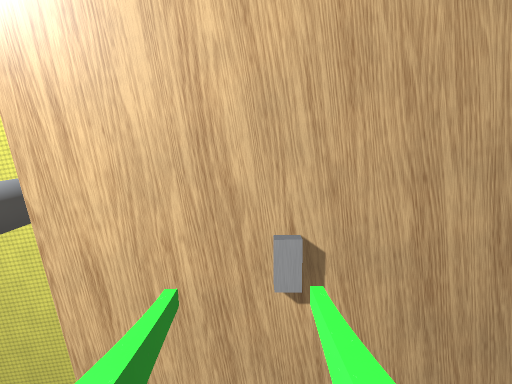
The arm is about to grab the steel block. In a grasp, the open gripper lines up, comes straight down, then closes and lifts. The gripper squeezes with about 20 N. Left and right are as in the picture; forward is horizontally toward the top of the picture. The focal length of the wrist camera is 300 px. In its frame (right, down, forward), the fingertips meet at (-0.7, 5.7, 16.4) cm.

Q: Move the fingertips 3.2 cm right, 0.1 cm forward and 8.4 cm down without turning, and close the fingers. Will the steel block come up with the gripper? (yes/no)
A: yes

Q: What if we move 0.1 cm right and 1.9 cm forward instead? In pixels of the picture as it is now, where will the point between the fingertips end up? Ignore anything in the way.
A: (246, 262)
